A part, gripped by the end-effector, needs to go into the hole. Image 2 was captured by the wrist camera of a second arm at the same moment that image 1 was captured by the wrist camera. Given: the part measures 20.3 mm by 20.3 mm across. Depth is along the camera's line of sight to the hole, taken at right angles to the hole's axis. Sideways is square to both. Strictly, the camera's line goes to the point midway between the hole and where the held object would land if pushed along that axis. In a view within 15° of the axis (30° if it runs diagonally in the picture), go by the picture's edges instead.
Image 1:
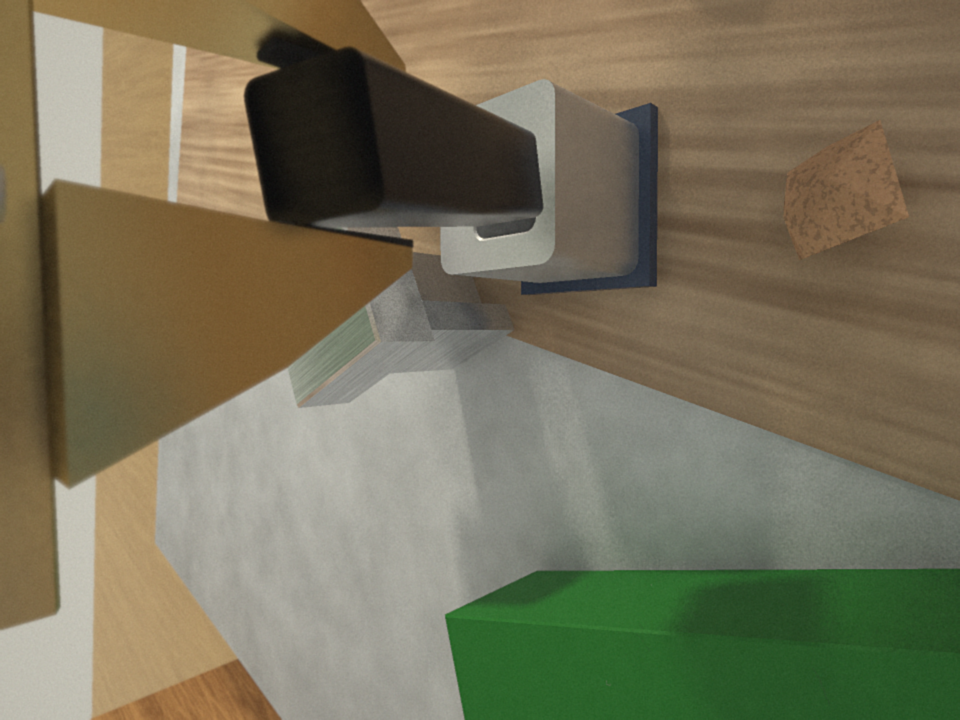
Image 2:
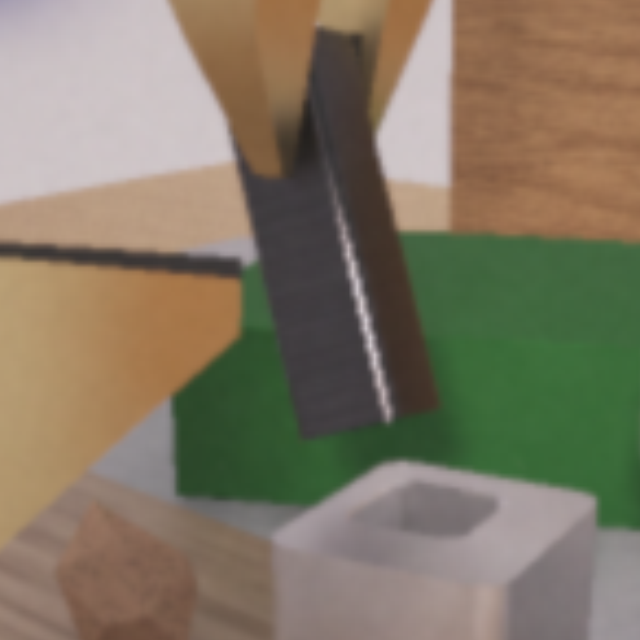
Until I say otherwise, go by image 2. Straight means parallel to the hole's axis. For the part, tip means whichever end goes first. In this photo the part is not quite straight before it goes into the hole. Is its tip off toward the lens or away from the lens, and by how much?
Toward the lens, 18.8°
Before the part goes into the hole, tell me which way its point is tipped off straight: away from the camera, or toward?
Toward
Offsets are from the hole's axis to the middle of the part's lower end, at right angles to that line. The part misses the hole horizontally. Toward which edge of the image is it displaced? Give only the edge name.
left
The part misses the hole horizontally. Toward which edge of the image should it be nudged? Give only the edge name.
right
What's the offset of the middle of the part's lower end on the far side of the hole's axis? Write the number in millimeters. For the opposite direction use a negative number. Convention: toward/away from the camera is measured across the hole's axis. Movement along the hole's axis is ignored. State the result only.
+5.8
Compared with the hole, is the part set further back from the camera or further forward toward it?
Further back
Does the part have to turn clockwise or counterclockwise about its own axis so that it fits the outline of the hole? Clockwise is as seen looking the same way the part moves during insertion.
clockwise
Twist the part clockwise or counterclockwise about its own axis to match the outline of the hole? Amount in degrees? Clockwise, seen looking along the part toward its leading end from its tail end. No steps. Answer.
2.0° clockwise
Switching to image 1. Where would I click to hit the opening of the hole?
[503, 194]
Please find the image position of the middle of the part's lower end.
[500, 180]
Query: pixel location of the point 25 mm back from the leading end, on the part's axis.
[457, 171]
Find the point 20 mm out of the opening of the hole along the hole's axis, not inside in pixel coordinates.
[450, 181]
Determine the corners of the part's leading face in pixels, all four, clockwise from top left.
[457, 145], [534, 128], [544, 215], [468, 228]
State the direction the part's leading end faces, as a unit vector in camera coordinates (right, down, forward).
[0.39, -0.21, 0.90]
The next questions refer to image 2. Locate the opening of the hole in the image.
[427, 508]
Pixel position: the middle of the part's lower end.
[372, 425]
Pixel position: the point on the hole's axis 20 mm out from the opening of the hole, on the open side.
[428, 401]
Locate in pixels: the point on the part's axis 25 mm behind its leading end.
[339, 289]
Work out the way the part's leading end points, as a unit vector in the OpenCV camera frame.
[0.23, 0.97, 0.03]
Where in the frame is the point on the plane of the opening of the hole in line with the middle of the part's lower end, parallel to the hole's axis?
[372, 496]
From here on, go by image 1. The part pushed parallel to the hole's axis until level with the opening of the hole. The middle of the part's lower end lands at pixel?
[535, 189]
